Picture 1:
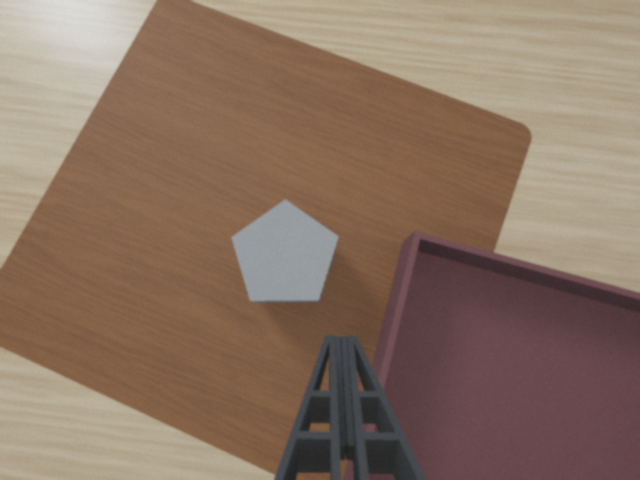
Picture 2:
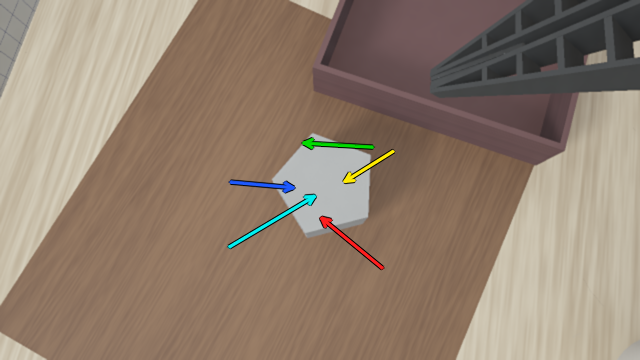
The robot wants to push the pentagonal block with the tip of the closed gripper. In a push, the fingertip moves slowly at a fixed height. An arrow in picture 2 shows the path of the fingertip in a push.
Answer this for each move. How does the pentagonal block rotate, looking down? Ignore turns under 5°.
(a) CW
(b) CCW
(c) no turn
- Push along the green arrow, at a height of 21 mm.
b
